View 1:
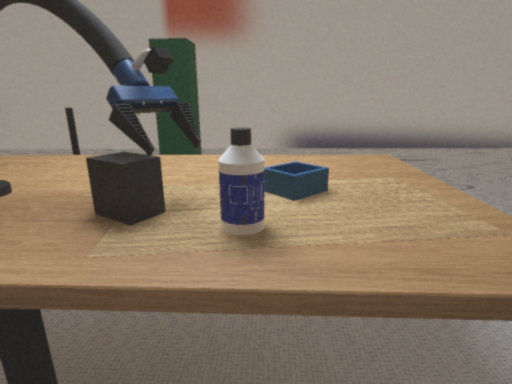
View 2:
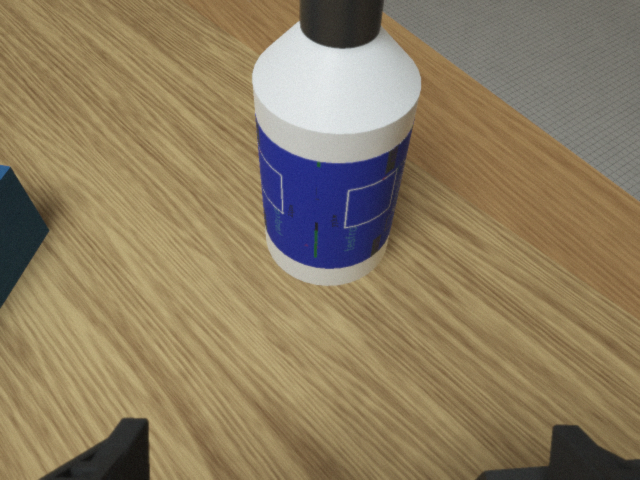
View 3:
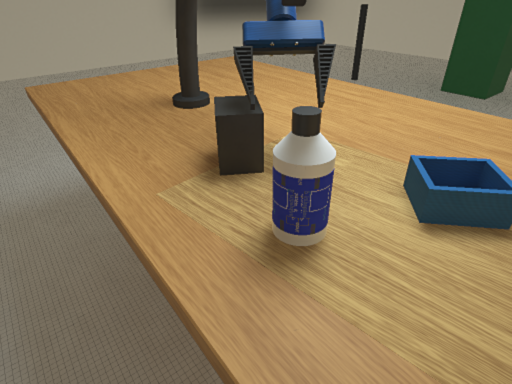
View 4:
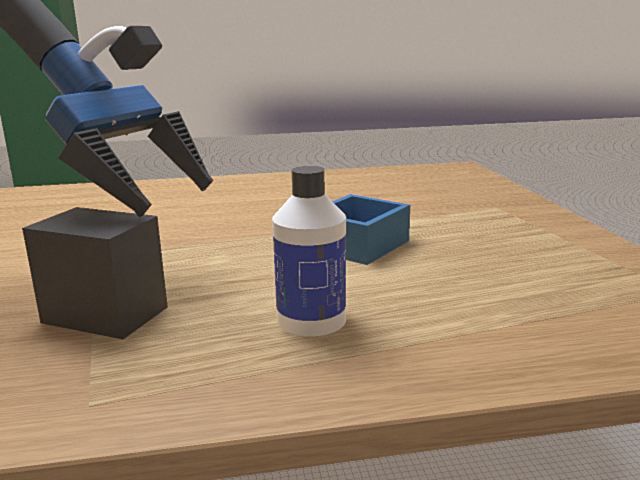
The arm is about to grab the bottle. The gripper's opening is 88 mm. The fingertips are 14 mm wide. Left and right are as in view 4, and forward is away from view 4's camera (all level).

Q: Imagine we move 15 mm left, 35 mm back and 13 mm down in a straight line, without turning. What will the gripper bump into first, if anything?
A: The box
